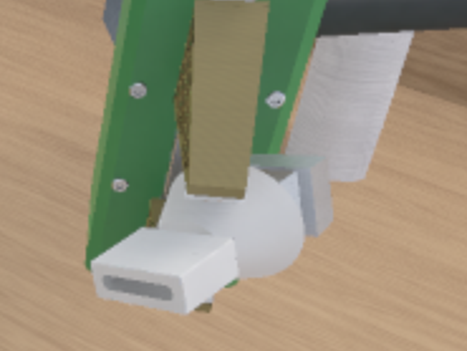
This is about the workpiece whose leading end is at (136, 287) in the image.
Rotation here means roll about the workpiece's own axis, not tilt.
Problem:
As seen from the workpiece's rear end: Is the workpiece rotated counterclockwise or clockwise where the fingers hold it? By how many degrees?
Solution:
21.7° clockwise
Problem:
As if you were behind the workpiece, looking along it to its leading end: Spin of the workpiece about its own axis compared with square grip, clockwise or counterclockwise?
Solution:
Clockwise
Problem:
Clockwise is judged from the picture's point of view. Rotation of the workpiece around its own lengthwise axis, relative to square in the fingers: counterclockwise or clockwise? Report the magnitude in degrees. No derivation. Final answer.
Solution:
21.7° counterclockwise
